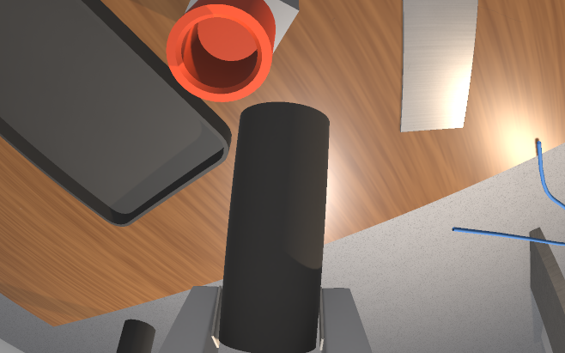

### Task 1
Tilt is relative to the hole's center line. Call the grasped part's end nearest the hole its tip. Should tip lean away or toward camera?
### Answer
away
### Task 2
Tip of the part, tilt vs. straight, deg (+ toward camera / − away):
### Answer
34°
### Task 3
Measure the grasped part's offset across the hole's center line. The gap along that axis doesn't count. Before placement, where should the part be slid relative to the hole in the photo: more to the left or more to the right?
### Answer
It should be slid more to the left.
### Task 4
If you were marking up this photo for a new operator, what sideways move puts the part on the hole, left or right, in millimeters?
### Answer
Left, 24.0 mm
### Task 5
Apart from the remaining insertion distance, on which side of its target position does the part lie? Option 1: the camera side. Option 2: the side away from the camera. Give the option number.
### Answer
2
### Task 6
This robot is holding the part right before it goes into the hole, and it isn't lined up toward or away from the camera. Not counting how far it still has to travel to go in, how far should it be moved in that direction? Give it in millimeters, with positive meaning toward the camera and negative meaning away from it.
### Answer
+4.3 mm
